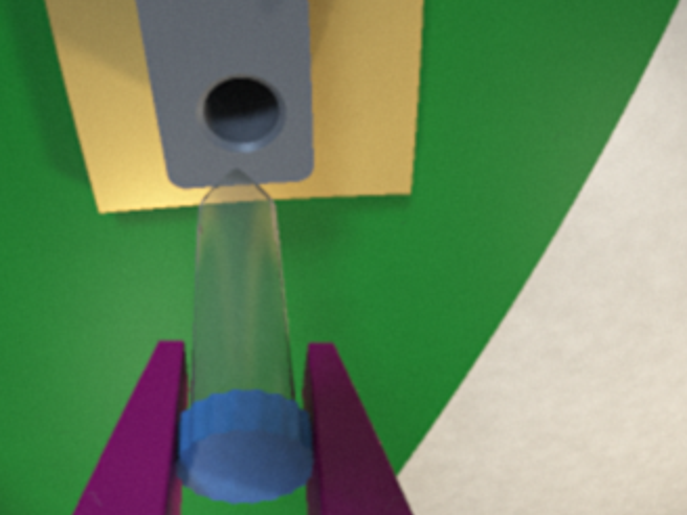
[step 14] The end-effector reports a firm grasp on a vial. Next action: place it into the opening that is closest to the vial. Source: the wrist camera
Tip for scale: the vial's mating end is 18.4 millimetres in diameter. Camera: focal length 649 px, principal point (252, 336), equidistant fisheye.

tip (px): (235, 176)
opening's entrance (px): (241, 114)
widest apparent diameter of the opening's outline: 77 px
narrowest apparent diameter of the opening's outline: 67 px
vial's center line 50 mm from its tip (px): (240, 313)
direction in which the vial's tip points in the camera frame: [-0.04, -0.73, 0.68]
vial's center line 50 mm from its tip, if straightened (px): (230, 313)
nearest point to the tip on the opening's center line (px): (239, 158)
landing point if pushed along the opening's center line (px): (237, 130)
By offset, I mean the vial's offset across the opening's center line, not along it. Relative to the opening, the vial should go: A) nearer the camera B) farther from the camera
A
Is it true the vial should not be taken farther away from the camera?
Yes
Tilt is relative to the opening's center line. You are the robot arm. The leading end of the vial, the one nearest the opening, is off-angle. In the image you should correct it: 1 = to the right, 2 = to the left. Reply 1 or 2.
1
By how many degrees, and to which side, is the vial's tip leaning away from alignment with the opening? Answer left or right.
2 degrees, left
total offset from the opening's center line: 5 mm
